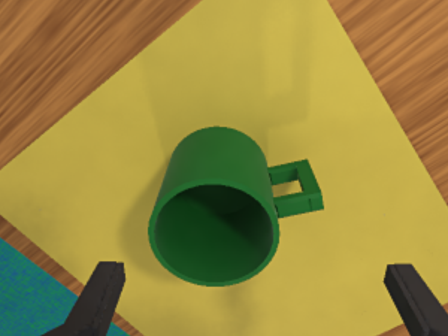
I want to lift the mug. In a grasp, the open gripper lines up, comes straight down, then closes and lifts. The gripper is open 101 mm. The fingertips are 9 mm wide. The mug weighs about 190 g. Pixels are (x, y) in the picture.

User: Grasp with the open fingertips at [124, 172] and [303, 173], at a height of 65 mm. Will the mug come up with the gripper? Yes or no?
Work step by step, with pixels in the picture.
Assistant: Way in: clear.
The fingers overlap it by 15 mm from their tips.
They only catch its edge, so the first finger pushes it aside.
Answer: No
